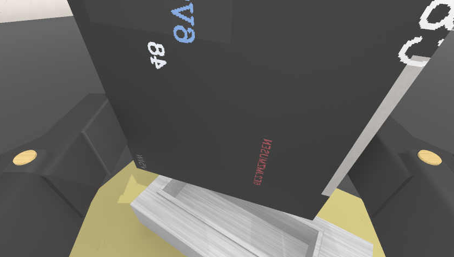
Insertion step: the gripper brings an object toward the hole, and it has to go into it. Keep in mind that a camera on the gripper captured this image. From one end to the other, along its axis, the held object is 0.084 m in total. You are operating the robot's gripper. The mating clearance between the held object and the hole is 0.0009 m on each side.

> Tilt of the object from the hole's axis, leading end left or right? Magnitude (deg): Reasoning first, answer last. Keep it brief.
Leading end at (224, 173)
50 mm back along its center line: (229, 86)
If it were straight, that would be at (225, 85)
The difference has a component of 3.5 px right
At about 2.94 px/mm, that's 3.5 / 2.94 = 1.2 mm
Its top leans asin(1.2 / 50) = 1° that way, so its leading end points left
Answer: left, 1°

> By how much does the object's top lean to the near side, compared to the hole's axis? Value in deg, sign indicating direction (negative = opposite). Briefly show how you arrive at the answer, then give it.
If it were straight, the object would be seen about 36° from end-on
It's seen about 35° from end-on
Its top leans 36 - 35 = 1° to the near side, so its leading end points to the far side
Answer: +1

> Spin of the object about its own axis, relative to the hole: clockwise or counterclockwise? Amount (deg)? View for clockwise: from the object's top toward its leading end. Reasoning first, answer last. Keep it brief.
Across its leading end, its midline runs from (150, 152) to (311, 197)
Matched to the hole, that would run from (161, 140) to (308, 217)
So it's rolled about 14° counterclockwise
Answer: counterclockwise, 14°

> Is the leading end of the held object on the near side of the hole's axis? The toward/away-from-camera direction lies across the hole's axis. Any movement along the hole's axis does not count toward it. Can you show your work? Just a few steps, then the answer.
Leading end at (224, 173), hole at (234, 209)
Gap along the axis ≈ 25.0 mm
Pushed straight in, it lands at (224, 199)
Its miss has a component of 9.0 px to the far side
Scale that way ≈ 1.65 px/mm
Offset = 9.0 / 1.65 = 5.5 mm
Answer: no

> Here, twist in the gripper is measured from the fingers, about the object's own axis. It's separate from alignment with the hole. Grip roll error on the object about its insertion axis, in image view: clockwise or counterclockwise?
clockwise

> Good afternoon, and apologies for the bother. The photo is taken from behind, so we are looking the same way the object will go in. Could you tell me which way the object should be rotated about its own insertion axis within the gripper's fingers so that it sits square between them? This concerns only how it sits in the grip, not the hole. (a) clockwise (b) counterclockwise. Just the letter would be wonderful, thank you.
b
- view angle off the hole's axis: 27°
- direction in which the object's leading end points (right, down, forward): [-0.04, 0.74, 0.67]
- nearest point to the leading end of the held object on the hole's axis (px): (237, 183)
